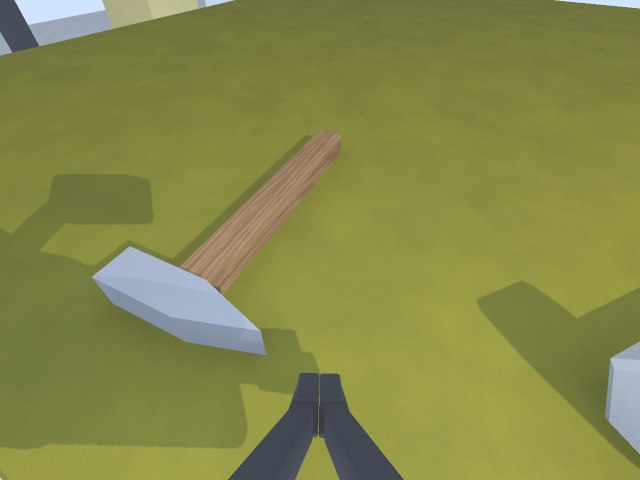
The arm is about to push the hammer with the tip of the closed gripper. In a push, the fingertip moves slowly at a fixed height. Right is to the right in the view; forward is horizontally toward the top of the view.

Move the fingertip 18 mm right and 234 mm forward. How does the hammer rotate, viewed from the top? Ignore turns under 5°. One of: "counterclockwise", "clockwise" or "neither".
neither

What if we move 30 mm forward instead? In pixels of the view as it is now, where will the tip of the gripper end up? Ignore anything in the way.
(319, 322)

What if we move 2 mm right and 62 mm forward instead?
(323, 270)
